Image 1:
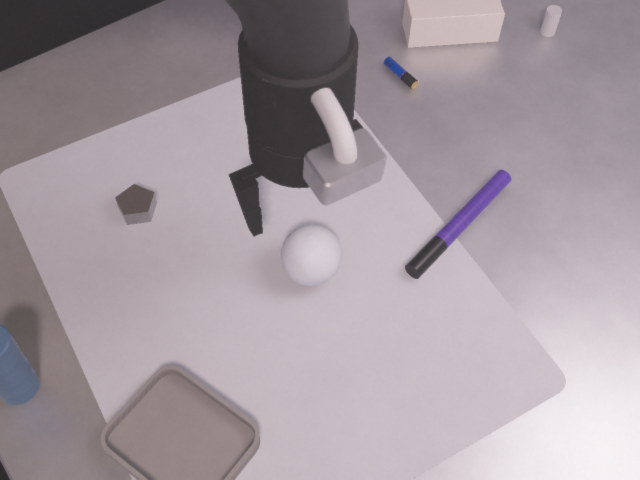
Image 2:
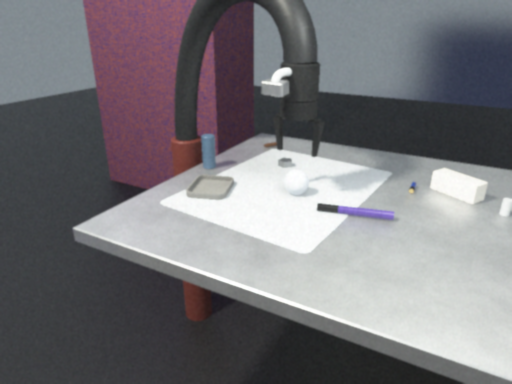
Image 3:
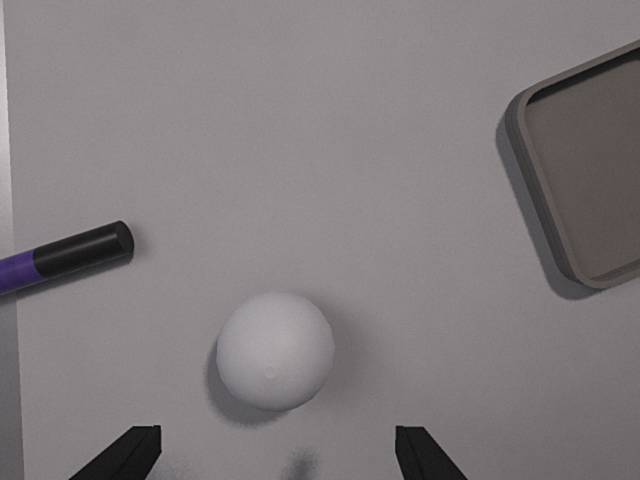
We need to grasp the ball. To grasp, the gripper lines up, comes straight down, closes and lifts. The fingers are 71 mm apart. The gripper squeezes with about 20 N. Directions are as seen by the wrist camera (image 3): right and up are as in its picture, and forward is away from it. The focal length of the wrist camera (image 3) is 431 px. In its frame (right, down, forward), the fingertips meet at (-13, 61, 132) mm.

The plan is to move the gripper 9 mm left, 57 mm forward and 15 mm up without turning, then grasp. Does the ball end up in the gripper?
Yes.

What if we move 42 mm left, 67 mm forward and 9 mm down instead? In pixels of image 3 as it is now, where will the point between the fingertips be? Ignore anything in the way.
(200, 392)
